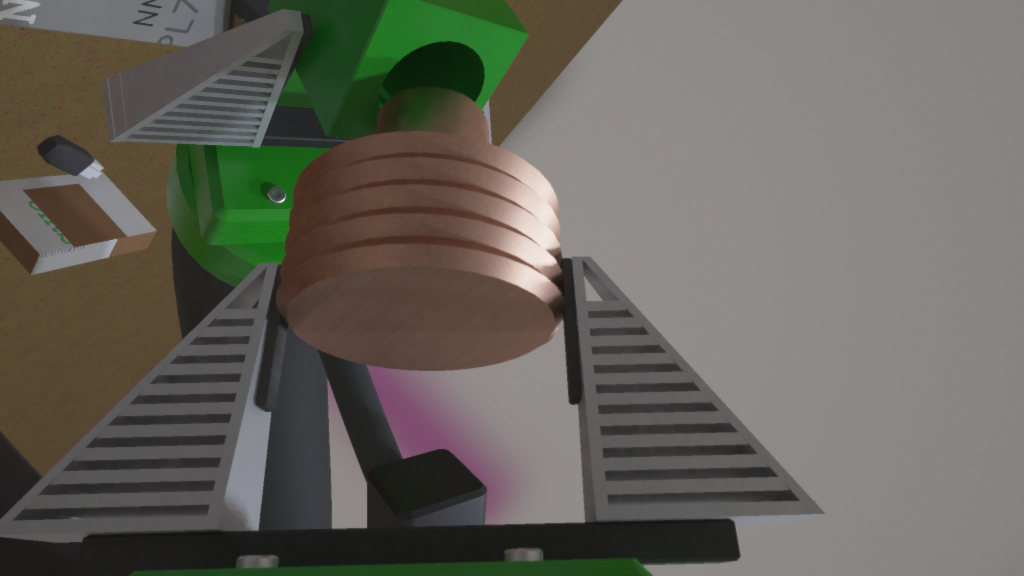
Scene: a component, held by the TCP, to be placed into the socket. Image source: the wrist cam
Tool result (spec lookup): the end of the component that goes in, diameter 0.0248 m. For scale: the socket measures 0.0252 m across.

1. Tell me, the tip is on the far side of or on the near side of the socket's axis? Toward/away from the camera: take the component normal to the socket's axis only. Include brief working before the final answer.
Tip at (433, 124), socket at (433, 90)
Gap along the axis ≈ 5.1 mm
Pushed straight in, it lands at (424, 109)
Its miss has a component of 11.6 px to the far side
Scale that way ≈ 3.18 px/mm
Offset = 11.6 / 3.18 = 3.6 mm
=> far side

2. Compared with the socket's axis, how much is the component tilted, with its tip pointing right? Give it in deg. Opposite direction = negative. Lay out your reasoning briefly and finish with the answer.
Tip at (433, 124)
30 mm back along its center line: (428, 240)
If it were straight, that would be at (491, 226)
The difference has a component of 60.6 px left
At about 4.93 px/mm, that's 60.6 / 4.93 = 12.3 mm
Its back end leans asin(12.3 / 30) = 24° that way, so its tip points right
=> 24
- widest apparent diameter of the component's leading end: 106 px
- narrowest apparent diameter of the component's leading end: 72 px
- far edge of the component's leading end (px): (450, 157)
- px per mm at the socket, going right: 4.5
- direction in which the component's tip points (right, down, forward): [-0.02, -0.89, 0.45]
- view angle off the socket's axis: 47°
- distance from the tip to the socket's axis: 5.3 mm
